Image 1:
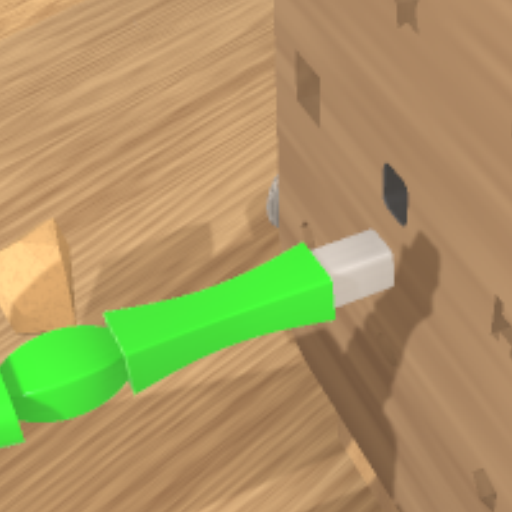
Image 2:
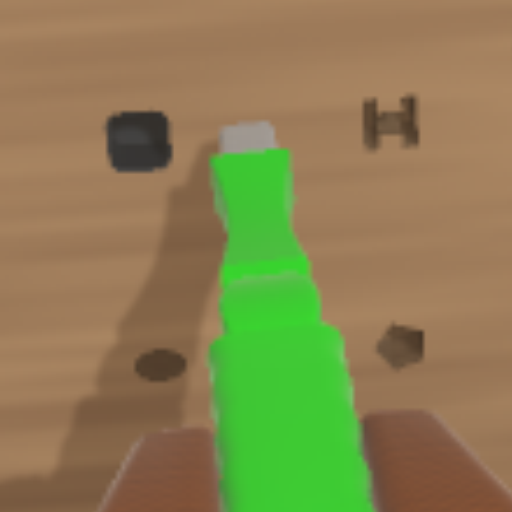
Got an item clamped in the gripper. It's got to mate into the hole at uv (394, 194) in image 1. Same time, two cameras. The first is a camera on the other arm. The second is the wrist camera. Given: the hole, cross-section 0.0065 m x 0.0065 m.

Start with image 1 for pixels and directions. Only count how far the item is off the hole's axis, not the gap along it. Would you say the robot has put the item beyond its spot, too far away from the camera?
No
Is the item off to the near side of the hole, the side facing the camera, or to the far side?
near
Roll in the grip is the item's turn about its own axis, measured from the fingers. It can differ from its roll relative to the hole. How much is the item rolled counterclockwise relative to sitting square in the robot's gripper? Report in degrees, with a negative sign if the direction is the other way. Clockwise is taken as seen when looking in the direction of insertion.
2.4
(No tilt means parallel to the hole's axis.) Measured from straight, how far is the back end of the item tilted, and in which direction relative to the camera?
1.7°, away from the camera
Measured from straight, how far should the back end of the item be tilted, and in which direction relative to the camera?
1.7°, toward the camera
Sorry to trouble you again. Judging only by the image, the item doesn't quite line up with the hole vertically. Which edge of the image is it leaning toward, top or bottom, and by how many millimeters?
Bottom, 6.8 mm
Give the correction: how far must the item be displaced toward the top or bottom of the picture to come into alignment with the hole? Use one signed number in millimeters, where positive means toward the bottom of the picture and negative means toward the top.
-6.8 mm
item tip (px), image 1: (383, 257)
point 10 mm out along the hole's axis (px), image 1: (321, 214)
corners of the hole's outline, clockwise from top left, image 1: (384, 159), (408, 187), (405, 229), (382, 201)
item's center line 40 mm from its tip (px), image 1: (49, 378)
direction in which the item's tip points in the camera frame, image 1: [0.90, -0.33, 0.27]
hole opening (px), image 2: (138, 141)
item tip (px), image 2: (248, 147)
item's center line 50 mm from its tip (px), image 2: (281, 393)
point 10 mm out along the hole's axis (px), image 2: (136, 175)
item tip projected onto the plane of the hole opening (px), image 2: (246, 123)
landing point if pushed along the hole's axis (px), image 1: (440, 240)
